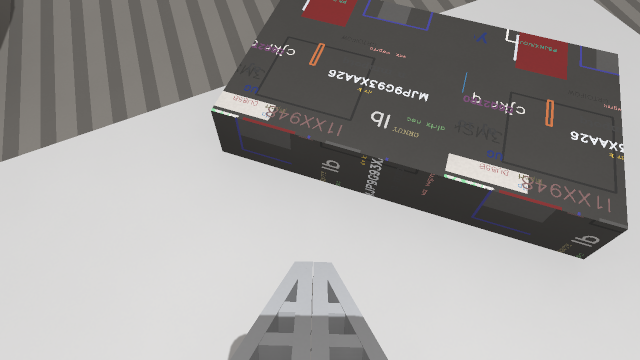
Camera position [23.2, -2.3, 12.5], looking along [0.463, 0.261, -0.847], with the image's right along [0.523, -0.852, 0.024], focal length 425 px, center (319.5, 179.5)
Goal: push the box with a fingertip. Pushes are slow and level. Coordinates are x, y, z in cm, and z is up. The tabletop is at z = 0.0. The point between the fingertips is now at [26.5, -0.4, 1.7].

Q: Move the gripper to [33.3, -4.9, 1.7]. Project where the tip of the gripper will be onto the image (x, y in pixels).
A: [553, 171]

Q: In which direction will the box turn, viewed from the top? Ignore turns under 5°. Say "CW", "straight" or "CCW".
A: CCW

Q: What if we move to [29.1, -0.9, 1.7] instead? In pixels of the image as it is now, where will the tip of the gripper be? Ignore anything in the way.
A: [375, 212]

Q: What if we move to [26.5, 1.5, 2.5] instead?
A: [253, 230]

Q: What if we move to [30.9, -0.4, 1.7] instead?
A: [386, 161]
